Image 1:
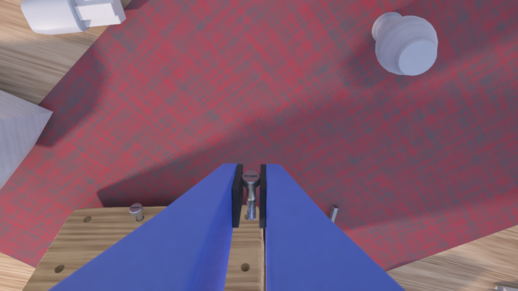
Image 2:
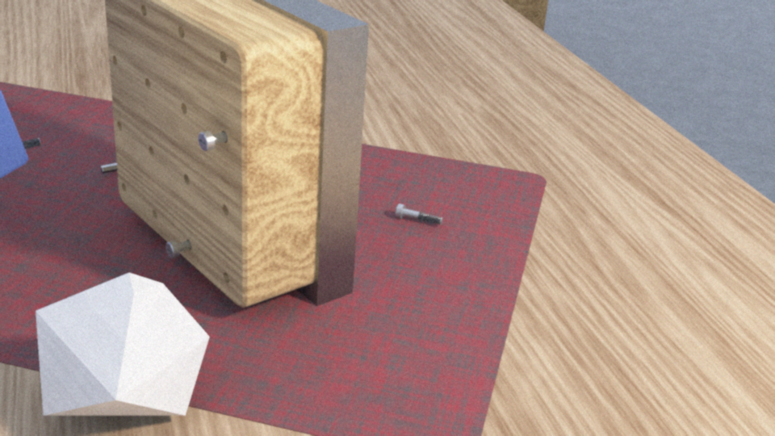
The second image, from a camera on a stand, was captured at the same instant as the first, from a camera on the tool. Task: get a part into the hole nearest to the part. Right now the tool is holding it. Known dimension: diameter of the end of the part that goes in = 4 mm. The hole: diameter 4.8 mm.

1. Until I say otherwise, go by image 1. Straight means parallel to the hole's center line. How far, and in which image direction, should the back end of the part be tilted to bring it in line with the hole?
3° to the left

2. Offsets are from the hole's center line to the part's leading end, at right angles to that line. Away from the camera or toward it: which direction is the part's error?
Away from the camera.

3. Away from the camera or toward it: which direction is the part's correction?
Toward the camera.
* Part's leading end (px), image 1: [251, 217]
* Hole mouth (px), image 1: [245, 267]
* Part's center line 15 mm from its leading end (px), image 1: [251, 193]
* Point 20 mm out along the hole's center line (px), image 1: [241, 243]
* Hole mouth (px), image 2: [119, 126]
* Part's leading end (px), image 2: [39, 141]
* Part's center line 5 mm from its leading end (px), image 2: [28, 144]
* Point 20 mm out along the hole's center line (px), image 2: [79, 134]
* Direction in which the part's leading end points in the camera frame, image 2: [0.81, -0.25, 0.53]
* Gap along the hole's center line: 36.7 mm
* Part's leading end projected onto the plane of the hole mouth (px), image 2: [114, 125]
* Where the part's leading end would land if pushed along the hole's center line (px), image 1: [256, 263]

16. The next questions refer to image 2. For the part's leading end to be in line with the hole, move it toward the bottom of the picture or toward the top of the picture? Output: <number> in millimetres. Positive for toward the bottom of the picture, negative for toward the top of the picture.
0.6

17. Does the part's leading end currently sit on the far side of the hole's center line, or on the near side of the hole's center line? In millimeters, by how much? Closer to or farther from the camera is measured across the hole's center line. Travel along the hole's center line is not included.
Far side, 5.9 mm

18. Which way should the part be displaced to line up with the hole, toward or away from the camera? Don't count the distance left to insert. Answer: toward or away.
toward
